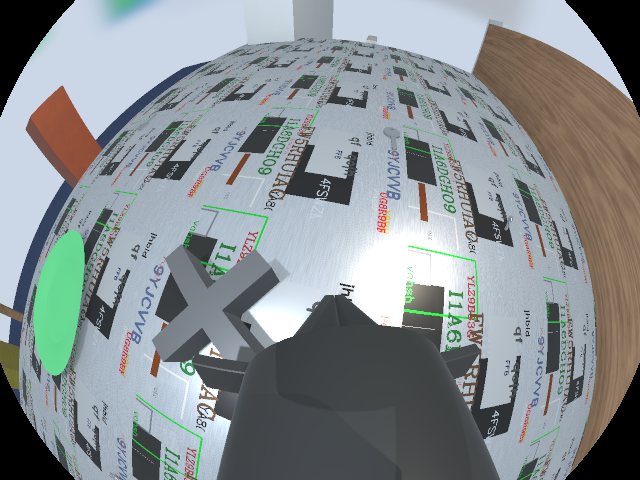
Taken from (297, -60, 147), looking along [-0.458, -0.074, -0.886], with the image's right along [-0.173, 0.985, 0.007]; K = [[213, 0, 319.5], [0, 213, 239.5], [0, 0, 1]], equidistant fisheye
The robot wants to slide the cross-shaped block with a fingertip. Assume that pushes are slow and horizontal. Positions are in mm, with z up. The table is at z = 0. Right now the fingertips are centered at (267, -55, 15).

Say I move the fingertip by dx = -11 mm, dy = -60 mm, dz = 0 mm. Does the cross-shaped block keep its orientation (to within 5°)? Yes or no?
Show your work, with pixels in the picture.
The push goes from (334, 297) to (249, 264).
In the picture, it goes mostly left.
The center of mass is at (215, 312).
The push's line passes above the center of mass.
Pushing left, above the center of mass, turns it counterclockwise.
Answer: No

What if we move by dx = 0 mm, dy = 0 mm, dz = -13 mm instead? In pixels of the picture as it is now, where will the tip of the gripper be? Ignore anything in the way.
(332, 301)

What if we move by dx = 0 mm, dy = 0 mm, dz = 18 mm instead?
(336, 289)

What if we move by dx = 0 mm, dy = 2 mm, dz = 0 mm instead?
(337, 297)

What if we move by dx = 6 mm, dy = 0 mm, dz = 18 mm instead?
(334, 301)

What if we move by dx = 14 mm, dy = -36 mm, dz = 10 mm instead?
(269, 305)
